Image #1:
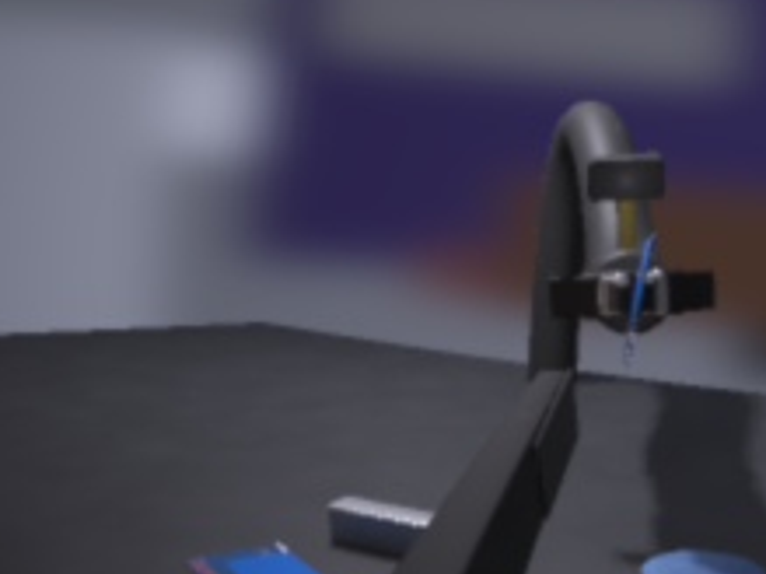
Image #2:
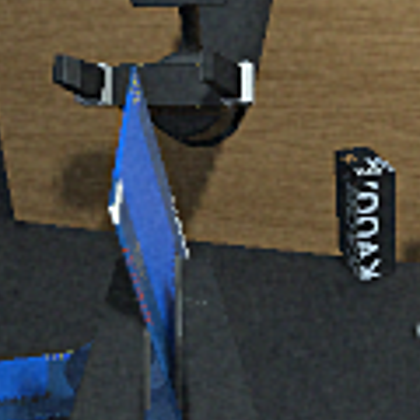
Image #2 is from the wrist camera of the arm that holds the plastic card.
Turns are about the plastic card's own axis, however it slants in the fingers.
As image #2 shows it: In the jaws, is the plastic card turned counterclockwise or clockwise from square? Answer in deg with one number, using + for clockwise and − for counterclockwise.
-15
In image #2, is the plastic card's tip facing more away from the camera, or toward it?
Away
